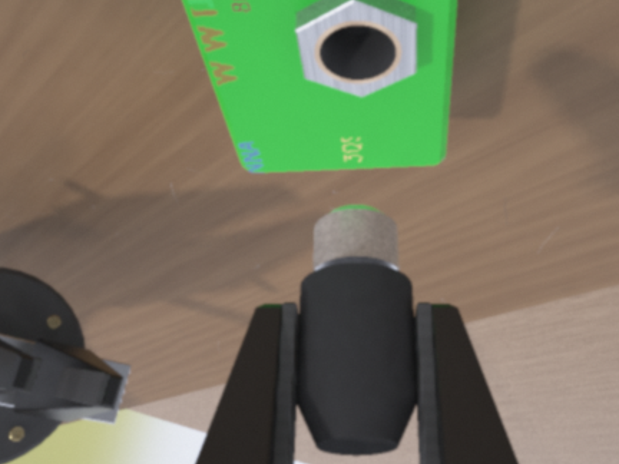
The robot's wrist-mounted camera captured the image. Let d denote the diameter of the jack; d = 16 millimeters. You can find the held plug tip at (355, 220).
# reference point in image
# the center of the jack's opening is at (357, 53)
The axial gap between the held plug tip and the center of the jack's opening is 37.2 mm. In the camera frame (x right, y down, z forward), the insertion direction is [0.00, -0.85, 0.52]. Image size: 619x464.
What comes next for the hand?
Shift the held plug 0.5 mm right and 5.3 mm towards the camera. Then guide it straight in.
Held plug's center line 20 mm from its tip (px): (356, 320)
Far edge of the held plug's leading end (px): (356, 234)
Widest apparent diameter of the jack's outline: 77 px
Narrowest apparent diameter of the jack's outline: 55 px
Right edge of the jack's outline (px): (396, 53)
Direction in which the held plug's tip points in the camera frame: [-0.01, -0.85, 0.52]
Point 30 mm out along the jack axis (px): (358, 172)
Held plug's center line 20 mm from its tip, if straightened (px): (356, 320)
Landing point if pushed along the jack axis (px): (355, 71)
